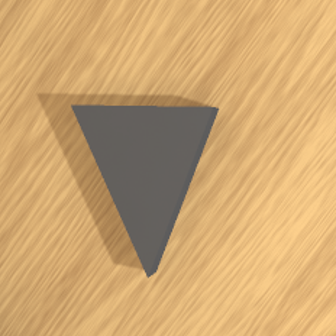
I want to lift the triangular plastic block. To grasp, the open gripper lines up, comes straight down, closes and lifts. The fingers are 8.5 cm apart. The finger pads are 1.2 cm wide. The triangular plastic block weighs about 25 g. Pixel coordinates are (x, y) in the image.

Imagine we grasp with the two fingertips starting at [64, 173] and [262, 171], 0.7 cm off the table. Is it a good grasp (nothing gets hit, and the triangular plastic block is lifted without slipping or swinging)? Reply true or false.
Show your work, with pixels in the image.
Way in: clear.
The fingers overlap it by 0.6 cm from their tips.
Width at the pads: 3.9 cm
Once gripped, the pads press on it about 20° from head-on.
Weight: about 25 g
Center of mass: [148, 164], 0.4 cm horizontally from the middle of where it's gripped
The pads can hold that.
Answer: true
